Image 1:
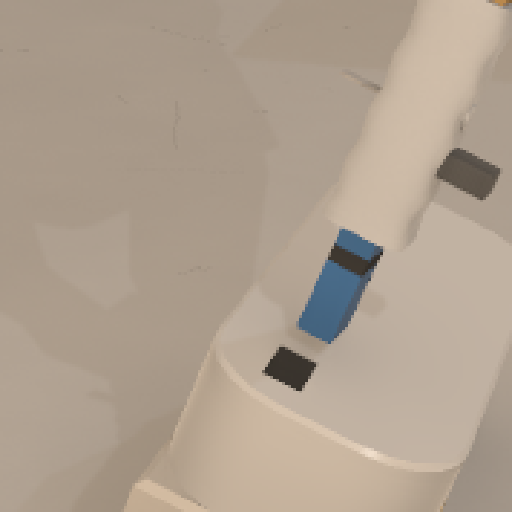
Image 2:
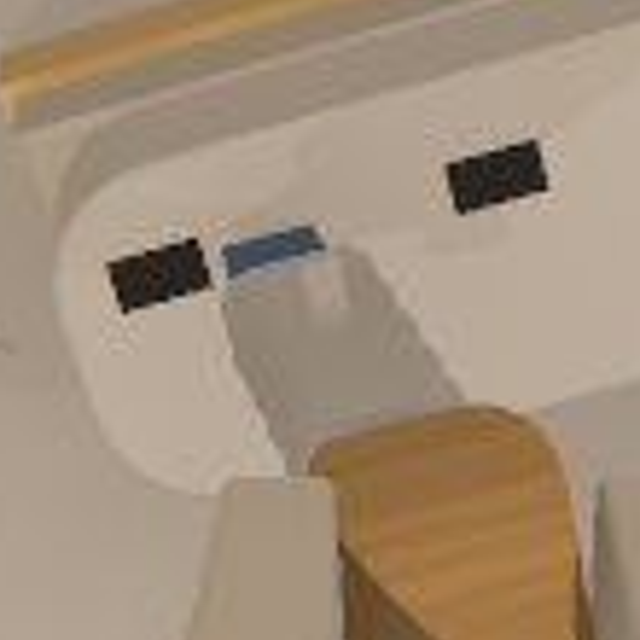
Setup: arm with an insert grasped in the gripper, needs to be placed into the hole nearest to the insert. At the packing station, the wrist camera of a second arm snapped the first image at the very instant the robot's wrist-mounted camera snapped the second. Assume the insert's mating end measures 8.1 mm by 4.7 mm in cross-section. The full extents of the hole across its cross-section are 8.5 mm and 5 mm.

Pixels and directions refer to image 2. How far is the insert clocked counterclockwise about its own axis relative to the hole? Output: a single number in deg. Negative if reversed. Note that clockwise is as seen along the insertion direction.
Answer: -4
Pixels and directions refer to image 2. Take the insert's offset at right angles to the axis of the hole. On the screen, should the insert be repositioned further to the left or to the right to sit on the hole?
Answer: It should be repositioned further to the left.
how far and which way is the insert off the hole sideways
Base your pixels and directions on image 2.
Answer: 9.8 mm right
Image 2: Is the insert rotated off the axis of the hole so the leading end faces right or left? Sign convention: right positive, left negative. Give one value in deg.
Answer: -7
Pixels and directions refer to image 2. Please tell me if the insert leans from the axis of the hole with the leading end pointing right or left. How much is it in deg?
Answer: 7 degrees left
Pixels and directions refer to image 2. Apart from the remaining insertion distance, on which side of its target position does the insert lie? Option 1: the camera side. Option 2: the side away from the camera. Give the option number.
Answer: 1
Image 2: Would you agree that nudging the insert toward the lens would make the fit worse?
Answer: Yes
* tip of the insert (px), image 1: (321, 328)
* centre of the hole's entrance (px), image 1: (290, 368)
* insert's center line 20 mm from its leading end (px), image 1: (388, 184)
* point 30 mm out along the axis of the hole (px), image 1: (387, 149)
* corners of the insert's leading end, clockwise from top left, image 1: (296, 327), (313, 313), (344, 329), (329, 344)
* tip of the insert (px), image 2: (270, 258)
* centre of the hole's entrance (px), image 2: (159, 275)
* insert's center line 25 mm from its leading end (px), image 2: (333, 365)
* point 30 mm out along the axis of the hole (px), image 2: (173, 420)
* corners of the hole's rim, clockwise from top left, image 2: (104, 263), (197, 236), (214, 287), (121, 314)
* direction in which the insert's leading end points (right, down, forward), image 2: [-0.18, -0.41, 0.90]
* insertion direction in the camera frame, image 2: [-0.06, -0.44, 0.90]
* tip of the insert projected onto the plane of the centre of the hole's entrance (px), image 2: (269, 251)
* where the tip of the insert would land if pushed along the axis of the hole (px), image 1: (316, 340)
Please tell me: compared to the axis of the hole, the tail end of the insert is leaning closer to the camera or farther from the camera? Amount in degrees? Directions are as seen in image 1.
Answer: 7 degrees farther
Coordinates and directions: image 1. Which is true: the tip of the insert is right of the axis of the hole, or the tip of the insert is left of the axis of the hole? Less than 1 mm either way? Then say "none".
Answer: right
